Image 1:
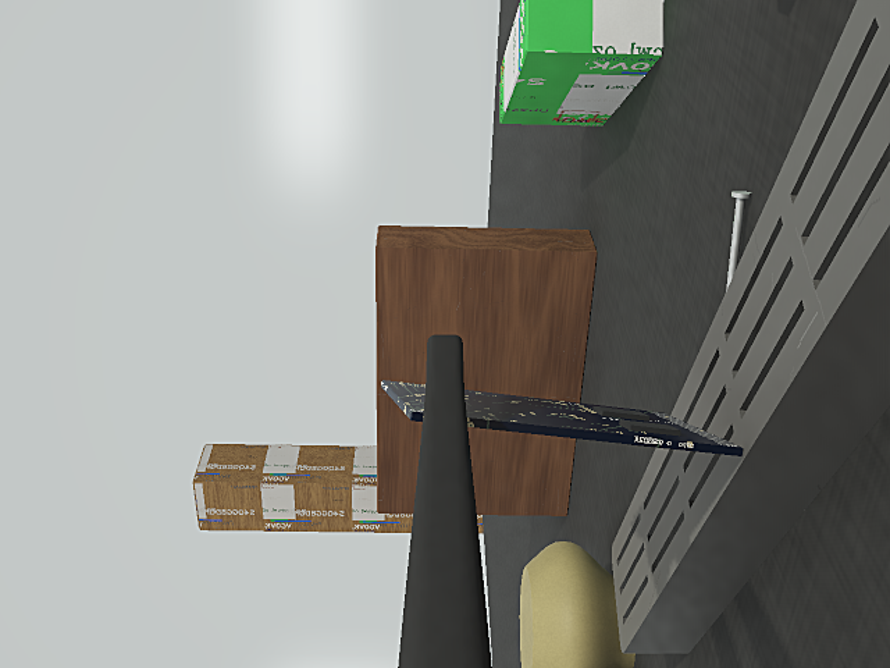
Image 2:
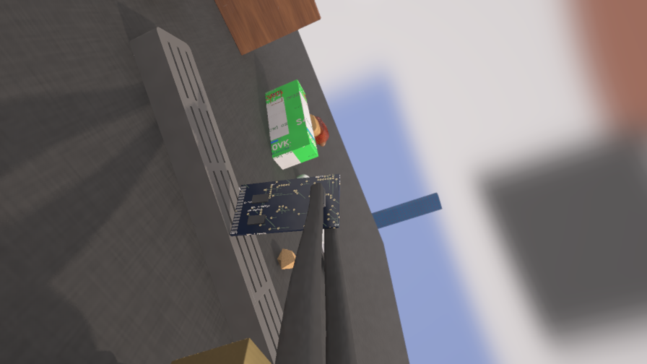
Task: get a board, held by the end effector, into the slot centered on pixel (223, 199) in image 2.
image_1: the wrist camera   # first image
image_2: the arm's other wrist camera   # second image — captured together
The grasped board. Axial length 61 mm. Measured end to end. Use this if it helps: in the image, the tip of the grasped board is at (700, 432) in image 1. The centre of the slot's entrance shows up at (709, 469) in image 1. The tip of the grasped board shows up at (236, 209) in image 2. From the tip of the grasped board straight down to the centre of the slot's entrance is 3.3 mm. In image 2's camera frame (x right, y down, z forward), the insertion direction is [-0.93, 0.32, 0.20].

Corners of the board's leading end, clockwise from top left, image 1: (664, 412), (744, 447), (742, 456), (662, 420)
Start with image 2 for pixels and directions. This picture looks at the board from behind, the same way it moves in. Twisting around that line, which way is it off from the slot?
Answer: Clockwise.
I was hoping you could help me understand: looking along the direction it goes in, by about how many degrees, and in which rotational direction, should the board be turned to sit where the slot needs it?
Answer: 40° counterclockwise
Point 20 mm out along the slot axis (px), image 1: (610, 467)
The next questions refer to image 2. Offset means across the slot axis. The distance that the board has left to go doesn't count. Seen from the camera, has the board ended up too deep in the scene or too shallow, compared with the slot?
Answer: Too deep
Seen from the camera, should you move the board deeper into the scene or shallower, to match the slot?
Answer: Shallower
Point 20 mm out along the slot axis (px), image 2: (254, 188)
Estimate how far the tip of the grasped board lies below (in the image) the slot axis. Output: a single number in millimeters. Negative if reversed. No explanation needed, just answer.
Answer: 8.0
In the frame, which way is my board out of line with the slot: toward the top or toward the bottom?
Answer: bottom
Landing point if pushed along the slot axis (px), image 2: (231, 211)
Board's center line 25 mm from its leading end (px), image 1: (580, 419)
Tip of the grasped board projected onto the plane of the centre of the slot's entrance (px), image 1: (716, 433)
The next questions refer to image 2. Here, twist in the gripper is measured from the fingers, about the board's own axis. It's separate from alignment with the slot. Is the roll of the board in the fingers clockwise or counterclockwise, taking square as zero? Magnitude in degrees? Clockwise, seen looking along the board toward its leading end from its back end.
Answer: 22 degrees counterclockwise
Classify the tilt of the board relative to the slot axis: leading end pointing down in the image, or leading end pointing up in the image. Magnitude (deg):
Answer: 13 degrees up
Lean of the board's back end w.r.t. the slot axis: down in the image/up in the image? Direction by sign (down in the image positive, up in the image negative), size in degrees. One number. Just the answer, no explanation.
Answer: 13
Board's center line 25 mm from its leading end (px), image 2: (276, 205)
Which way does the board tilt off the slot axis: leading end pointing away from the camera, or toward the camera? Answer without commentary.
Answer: Away
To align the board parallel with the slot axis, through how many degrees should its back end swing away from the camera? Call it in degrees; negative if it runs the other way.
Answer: 2
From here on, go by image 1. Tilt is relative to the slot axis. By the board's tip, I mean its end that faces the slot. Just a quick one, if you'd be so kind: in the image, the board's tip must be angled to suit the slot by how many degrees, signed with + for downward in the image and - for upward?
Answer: -5°
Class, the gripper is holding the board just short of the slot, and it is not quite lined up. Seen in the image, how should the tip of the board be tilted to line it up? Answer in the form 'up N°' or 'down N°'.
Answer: up 5°
